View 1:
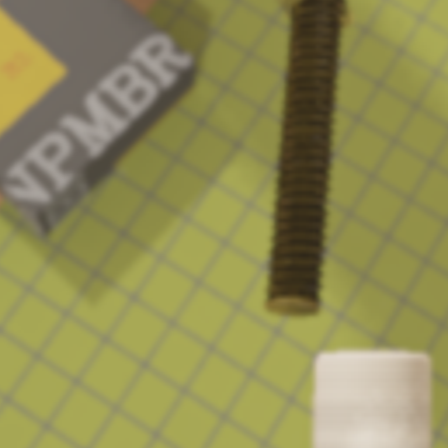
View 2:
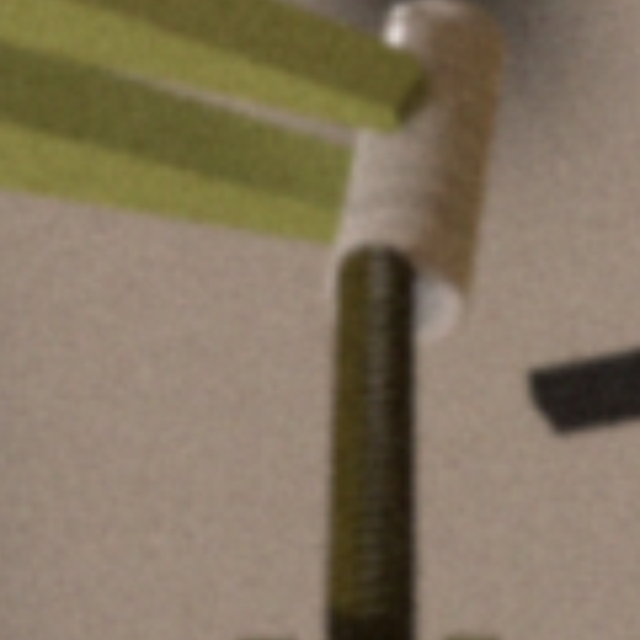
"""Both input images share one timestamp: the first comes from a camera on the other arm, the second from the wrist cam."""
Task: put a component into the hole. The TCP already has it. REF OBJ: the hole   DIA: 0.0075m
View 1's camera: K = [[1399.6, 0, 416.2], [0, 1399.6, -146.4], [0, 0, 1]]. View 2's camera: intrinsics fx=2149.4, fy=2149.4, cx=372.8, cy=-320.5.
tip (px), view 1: (292, 311)
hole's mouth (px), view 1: (373, 355)
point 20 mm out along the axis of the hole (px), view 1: (375, 149)
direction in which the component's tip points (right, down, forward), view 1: [-0.04, 0.86, -0.50]
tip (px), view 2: (376, 267)
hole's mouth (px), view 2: (397, 299)
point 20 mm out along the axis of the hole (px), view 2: (355, 522)
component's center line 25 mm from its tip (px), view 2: (371, 571)
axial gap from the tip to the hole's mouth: 4 mm
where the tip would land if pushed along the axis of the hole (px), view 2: (384, 225)
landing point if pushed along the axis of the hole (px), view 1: (291, 355)

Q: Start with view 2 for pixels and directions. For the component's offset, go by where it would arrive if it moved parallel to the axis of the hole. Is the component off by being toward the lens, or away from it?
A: Toward the lens, 8 mm.

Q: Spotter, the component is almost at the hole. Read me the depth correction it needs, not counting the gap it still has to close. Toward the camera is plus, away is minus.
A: -8 mm

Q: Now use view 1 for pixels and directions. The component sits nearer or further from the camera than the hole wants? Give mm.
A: Further, 1 mm.

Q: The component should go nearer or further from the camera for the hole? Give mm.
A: Nearer, 1 mm.
